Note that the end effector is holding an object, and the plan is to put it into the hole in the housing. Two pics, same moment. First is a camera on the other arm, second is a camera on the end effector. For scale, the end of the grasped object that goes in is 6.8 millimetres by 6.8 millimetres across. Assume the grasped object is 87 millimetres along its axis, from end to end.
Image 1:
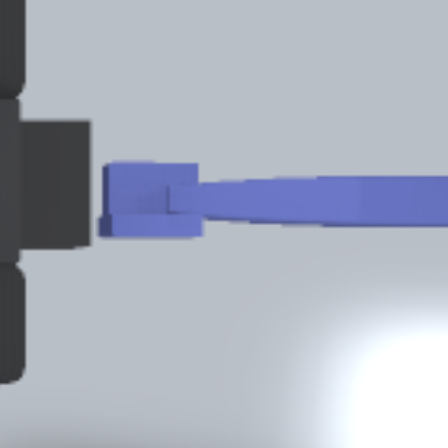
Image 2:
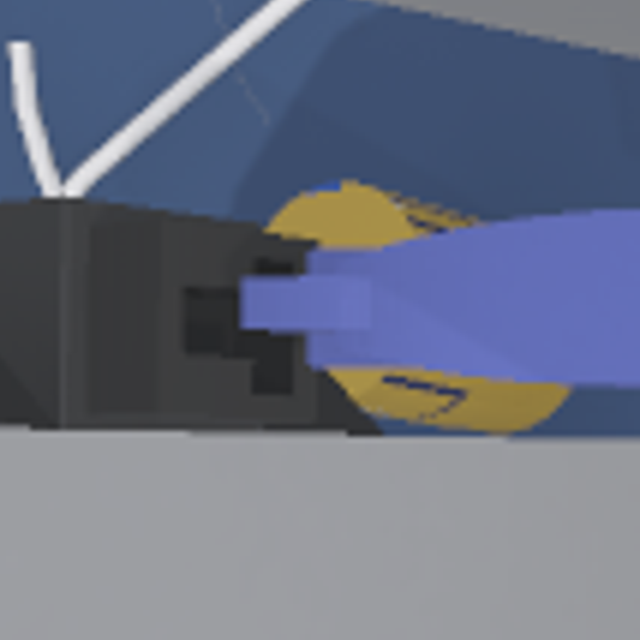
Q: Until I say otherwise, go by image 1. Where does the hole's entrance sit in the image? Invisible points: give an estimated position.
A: [77, 188]
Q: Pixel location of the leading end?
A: [105, 200]
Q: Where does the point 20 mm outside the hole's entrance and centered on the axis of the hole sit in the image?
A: [289, 190]
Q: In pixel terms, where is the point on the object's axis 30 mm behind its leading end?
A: [419, 202]
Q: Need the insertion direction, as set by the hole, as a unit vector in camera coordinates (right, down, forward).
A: [-0.99, 0.00, -0.12]
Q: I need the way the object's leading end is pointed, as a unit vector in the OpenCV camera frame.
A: [-1.00, 0.00, -0.10]
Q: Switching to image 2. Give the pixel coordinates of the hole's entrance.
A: [241, 324]
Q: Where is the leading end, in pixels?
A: [289, 307]
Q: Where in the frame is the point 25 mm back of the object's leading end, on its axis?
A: [617, 300]
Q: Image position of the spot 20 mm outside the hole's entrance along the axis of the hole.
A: [494, 310]
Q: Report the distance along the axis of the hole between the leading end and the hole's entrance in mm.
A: 2.8 mm
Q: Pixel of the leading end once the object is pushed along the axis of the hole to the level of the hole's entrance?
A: [255, 309]
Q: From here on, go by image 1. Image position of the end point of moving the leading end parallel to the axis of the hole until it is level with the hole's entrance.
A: [75, 199]
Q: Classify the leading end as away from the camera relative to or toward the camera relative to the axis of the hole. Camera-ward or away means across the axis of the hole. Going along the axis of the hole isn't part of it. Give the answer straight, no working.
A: Away
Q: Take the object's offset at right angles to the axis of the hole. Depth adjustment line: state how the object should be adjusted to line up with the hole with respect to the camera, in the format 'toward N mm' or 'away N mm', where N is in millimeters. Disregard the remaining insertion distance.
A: toward 0.9 mm
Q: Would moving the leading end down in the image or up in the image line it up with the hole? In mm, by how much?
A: Up, 1.0 mm
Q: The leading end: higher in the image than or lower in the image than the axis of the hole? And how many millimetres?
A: Lower, 1.0 mm
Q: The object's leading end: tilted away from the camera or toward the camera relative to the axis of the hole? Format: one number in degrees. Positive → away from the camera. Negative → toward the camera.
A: 2
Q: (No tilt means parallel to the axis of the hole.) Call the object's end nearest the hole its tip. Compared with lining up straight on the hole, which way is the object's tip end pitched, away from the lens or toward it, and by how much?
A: Away from the lens, 2°
